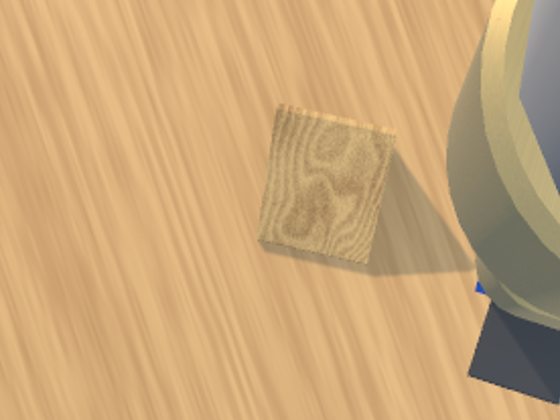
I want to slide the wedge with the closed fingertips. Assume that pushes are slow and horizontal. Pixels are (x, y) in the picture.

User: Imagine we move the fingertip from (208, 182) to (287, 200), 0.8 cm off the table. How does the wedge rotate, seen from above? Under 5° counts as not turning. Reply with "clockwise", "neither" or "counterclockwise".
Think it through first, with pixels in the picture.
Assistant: In the picture, it goes mostly right.
The center of mass is at (328, 172).
The push's line passes below the center of mass.
Pushing right, below the center of mass, turns it counterclockwise.
Answer: counterclockwise
